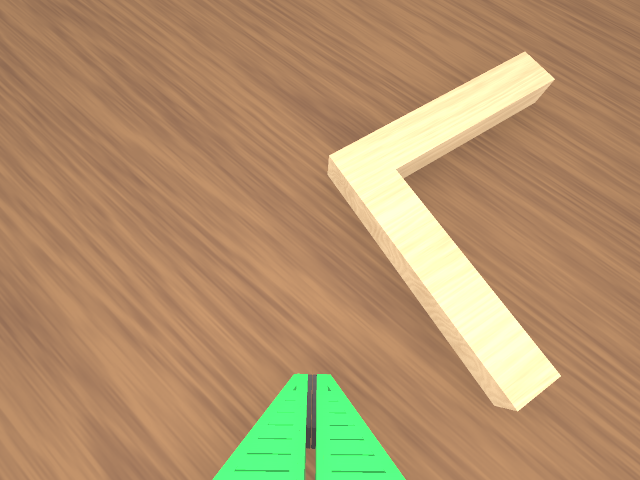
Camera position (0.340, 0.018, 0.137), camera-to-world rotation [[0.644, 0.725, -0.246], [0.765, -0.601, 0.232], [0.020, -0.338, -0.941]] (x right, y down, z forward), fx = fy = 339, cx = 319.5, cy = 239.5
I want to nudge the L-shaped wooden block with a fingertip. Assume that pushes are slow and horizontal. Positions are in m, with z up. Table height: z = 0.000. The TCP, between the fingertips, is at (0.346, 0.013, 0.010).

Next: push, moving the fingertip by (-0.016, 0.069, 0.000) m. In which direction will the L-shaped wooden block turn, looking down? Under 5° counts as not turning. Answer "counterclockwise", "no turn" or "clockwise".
no turn

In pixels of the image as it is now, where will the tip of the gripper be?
(419, 231)

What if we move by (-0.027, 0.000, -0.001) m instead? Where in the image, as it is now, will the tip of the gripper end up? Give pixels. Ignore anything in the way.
(264, 323)
